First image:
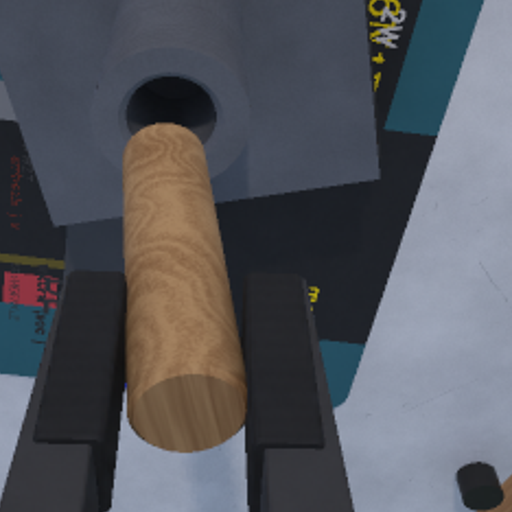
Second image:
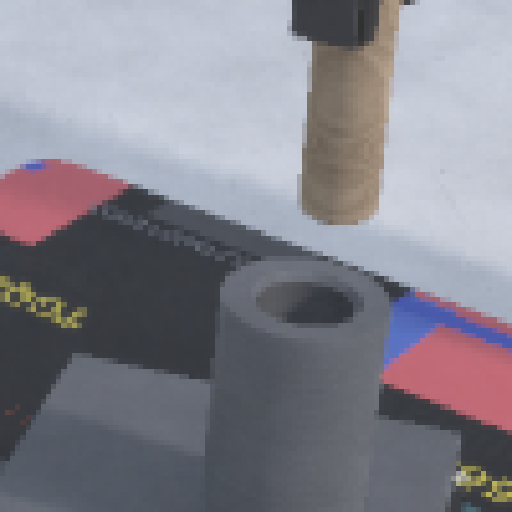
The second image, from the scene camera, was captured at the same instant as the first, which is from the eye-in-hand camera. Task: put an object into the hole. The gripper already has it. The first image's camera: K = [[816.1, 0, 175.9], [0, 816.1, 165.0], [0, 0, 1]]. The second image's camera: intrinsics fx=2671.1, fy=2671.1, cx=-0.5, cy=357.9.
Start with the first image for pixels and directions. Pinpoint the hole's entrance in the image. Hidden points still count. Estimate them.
[170, 120]
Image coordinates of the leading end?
[163, 157]
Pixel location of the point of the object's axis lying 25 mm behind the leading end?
[170, 221]
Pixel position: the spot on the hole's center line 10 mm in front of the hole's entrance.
[169, 140]
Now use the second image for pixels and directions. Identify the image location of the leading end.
[338, 206]
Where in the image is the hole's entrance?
[306, 297]
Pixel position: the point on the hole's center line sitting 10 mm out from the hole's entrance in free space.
[310, 261]
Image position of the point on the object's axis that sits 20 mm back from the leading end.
[345, 133]
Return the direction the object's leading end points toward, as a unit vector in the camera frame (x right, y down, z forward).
[-0.01, 0.81, 0.58]
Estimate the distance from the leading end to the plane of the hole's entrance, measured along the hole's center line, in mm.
25.8 mm
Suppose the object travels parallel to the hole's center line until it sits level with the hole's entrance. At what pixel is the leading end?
[325, 302]
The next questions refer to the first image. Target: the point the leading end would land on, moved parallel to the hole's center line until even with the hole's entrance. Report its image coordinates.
[168, 104]
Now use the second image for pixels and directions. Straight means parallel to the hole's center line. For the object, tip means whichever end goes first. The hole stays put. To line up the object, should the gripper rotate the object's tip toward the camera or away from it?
Rotate the tip 5.7° toward the camera.
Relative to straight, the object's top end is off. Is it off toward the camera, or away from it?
toward
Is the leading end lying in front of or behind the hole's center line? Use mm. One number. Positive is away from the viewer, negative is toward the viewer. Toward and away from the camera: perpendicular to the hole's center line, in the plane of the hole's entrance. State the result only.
-1.2
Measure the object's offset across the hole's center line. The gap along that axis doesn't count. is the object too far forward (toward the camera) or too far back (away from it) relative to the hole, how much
too far forward, 1.2 mm
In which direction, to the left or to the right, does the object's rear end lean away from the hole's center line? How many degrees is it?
left, 1.3°
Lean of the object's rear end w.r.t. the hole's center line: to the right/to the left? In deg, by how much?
left, 1.3°
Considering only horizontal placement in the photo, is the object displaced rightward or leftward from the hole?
It's displaced rightward.
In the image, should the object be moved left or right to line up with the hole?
Left
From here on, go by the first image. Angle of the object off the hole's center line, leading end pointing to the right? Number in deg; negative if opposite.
-5.7
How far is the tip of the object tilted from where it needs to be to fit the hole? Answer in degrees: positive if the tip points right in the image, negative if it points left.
-5.7°
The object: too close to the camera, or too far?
Too close
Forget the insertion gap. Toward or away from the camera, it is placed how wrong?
Too much toward the camera
